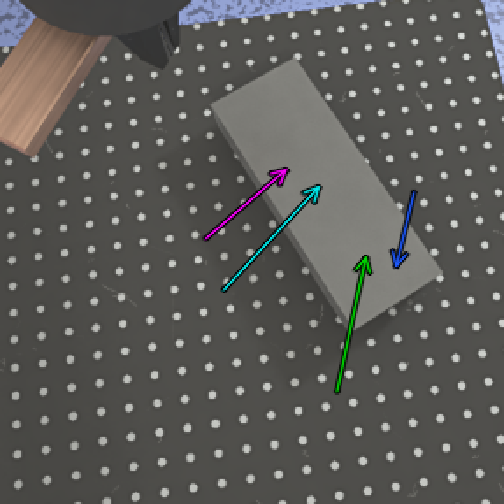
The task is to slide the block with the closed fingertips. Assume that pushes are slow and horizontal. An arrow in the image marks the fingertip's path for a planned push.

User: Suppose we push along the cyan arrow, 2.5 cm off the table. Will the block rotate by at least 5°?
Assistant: No.
